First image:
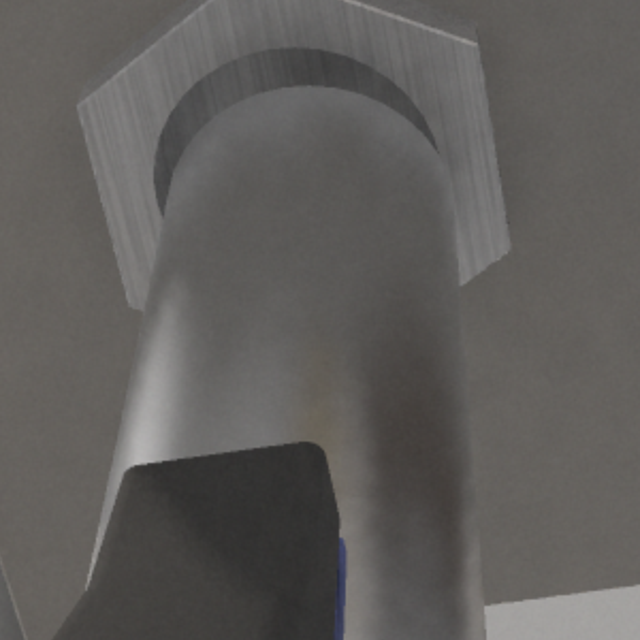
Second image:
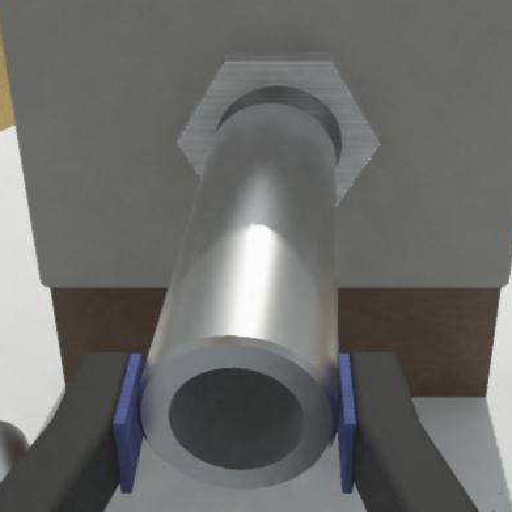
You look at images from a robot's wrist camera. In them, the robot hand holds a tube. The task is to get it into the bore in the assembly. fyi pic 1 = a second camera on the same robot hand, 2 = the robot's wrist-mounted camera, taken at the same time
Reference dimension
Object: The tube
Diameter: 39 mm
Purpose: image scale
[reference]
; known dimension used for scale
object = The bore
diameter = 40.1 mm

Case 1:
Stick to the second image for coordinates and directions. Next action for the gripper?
Tilt the tube's rear end 2.8° right, pivoting on its leading end. Move the tube 1.7 mm right and 2.0 mm towards the camera. Then guide it straight in.

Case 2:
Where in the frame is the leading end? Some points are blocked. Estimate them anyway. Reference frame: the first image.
(311, 214)

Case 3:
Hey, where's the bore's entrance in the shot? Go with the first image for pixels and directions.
(297, 181)

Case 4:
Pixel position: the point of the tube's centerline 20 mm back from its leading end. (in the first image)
(306, 294)

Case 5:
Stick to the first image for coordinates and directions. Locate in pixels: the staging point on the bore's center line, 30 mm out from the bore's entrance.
(285, 288)

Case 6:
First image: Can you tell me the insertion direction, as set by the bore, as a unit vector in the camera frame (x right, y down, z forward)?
[0.00, -0.43, 0.90]

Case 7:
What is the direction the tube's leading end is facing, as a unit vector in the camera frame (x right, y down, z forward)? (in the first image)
[-0.01, -0.47, 0.88]

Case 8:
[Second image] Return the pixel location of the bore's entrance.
(278, 144)

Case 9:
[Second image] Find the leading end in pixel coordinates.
(272, 161)

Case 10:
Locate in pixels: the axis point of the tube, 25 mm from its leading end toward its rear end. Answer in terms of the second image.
(266, 203)

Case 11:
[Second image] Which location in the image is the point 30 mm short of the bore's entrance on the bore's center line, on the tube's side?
(277, 193)

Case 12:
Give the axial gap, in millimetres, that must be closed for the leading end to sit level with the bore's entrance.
7.4 mm

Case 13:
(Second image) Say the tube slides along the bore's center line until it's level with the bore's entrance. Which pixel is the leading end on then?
(272, 150)

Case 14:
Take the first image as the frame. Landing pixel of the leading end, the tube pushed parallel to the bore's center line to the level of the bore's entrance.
(313, 190)

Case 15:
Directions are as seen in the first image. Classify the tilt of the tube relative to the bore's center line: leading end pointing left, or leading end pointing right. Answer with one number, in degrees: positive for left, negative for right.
+0.8
